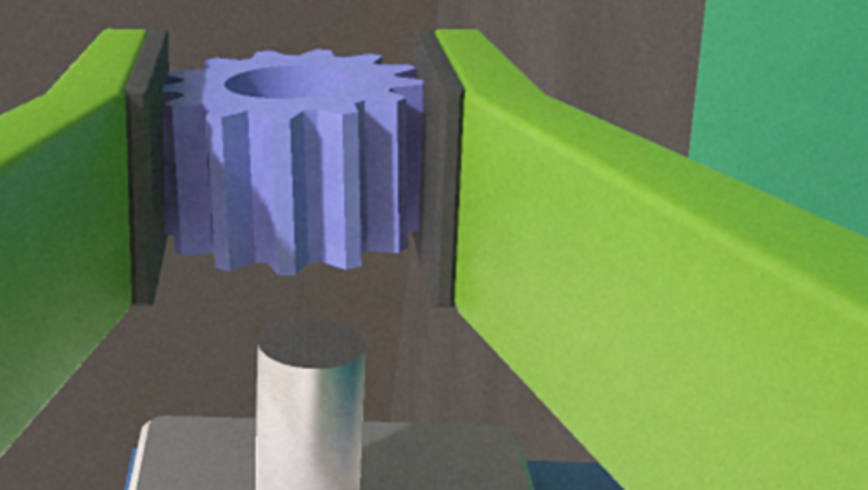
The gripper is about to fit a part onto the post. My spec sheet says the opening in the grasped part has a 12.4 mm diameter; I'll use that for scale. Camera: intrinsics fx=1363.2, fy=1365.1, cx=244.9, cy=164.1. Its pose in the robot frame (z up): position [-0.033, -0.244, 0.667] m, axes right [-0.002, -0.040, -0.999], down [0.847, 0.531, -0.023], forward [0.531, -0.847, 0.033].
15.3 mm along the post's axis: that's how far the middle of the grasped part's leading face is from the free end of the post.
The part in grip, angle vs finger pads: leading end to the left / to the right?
Right
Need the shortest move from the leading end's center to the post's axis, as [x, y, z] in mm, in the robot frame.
[0.8, -3.9, -2.3]
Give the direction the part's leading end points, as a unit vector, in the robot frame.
[0.97, 0.24, -0.06]
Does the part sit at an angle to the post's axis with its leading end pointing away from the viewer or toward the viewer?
Toward
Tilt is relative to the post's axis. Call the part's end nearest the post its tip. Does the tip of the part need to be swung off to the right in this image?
No.
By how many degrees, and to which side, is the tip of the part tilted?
3° to the right
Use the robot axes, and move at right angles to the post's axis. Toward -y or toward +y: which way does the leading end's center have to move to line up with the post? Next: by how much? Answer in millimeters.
-y, 3.9 mm
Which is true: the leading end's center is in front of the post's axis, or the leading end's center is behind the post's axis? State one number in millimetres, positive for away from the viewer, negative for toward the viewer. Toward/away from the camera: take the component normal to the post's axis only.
-4.0
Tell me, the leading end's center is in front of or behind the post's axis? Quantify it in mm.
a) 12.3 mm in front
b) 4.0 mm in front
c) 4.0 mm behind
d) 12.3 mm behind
b
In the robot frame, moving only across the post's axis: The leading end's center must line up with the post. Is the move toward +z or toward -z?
-z
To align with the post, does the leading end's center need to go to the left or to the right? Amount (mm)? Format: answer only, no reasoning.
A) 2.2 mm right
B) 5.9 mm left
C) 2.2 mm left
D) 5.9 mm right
A
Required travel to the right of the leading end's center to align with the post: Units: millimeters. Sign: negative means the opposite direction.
+2.2
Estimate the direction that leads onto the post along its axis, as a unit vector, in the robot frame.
[0.98, 0.21, 0.00]
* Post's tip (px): (311, 343)
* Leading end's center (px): (293, 224)
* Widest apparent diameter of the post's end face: 108 px
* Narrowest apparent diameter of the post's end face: 50 px
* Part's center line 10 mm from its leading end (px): (289, 128)
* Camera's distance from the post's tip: 14.7 cm
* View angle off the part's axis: 69°
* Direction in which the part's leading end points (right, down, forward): [0.05, 0.95, 0.31]
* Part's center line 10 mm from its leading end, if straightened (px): (295, 129)
